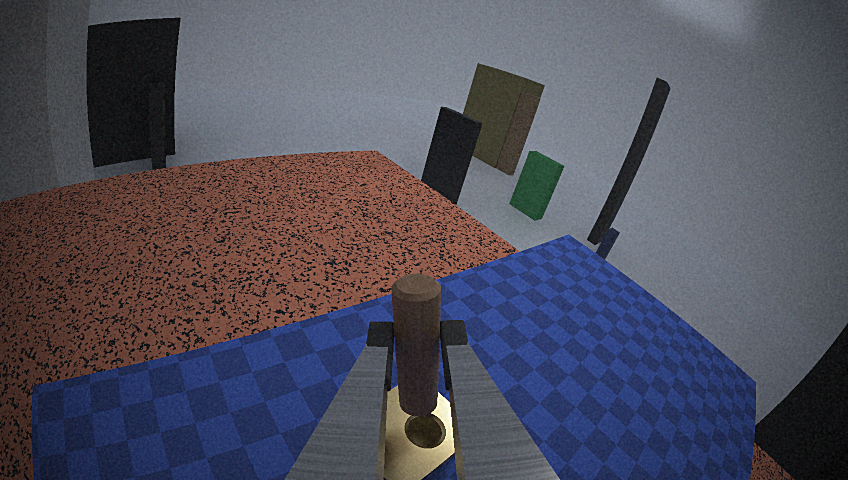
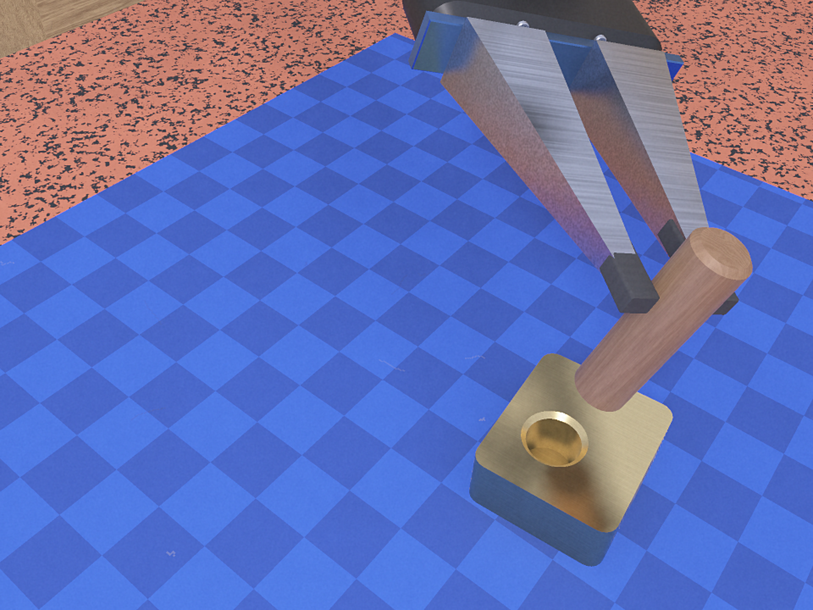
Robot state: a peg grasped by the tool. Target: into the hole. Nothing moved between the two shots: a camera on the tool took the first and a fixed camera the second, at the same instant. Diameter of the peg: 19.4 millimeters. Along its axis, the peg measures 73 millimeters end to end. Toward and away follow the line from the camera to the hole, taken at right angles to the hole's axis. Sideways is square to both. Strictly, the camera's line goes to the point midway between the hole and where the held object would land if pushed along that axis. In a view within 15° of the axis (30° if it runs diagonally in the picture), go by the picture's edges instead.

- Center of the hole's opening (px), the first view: (425, 429)
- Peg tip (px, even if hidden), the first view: (418, 404)
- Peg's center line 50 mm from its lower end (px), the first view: (416, 329)
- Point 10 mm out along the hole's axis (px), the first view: (430, 422)
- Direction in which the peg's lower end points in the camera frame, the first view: [0.00, 0.92, 0.40]
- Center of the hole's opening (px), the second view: (554, 438)
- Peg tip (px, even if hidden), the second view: (597, 390)
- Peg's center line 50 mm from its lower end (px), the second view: (679, 299)
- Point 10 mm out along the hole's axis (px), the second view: (559, 421)
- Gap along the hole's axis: 26 mm
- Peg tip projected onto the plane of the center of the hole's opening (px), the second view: (582, 435)
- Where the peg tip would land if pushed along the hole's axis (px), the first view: (407, 426)

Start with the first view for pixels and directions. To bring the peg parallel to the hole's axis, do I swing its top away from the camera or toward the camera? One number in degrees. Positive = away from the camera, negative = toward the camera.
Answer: -2

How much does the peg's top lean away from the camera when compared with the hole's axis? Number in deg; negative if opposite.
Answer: 2

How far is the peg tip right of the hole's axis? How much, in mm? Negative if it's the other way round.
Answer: -10

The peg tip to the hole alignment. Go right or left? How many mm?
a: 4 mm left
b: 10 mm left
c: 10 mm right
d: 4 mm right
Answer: c

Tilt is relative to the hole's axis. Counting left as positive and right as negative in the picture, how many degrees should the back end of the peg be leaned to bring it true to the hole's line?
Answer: -16°
